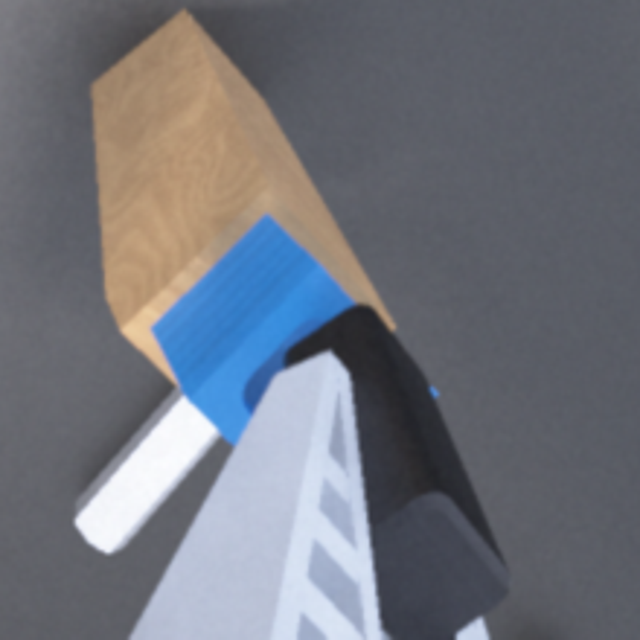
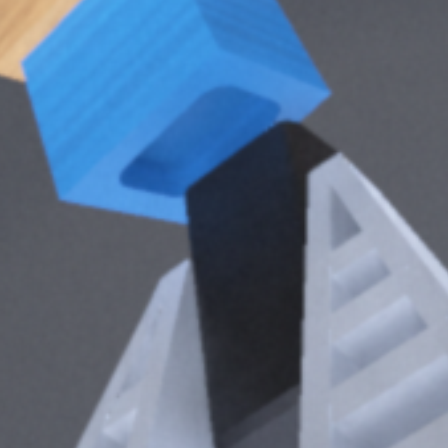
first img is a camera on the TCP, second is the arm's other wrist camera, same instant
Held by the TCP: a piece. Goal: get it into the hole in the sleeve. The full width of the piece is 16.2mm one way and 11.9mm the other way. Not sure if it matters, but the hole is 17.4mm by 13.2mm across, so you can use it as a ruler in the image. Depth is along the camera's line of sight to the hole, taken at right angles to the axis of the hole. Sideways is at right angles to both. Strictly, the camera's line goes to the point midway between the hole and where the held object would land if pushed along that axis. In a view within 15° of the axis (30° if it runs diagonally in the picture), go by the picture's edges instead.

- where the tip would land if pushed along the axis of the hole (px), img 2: (247, 138)
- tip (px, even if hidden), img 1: (354, 367)

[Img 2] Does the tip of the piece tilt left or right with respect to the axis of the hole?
right
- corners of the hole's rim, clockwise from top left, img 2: (107, 183), (216, 79), (290, 106), (188, 200)
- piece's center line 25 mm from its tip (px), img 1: (417, 552)
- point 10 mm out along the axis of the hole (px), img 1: (353, 440)
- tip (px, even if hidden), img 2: (264, 172)
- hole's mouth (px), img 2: (201, 144)
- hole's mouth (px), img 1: (319, 397)
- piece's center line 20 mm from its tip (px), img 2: (299, 340)

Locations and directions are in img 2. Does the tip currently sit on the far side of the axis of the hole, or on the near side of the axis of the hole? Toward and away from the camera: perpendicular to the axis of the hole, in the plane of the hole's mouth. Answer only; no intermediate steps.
far side

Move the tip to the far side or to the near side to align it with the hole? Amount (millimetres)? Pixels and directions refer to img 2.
near side, 3.3 mm

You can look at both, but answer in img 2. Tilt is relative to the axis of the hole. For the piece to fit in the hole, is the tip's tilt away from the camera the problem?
Yes

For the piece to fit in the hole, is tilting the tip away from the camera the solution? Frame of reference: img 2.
No
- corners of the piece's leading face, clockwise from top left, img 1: (283, 352), (360, 300), (422, 381), (349, 431)

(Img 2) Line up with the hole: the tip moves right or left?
left
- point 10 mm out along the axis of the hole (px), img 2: (235, 220)
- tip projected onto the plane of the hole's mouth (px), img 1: (338, 348)

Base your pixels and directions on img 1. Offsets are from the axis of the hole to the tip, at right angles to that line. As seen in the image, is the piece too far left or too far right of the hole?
Too far right

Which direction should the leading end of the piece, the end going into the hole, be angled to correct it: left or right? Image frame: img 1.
left
